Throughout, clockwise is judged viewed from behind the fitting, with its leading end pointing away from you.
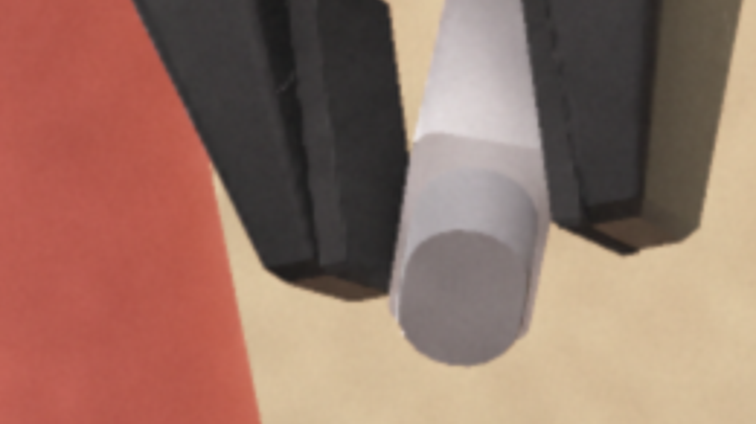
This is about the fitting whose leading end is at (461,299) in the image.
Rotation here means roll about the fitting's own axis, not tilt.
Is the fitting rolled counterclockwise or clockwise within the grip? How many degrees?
26.2° counterclockwise
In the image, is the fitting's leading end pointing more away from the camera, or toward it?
Toward
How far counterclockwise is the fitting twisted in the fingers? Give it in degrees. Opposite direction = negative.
+26.2
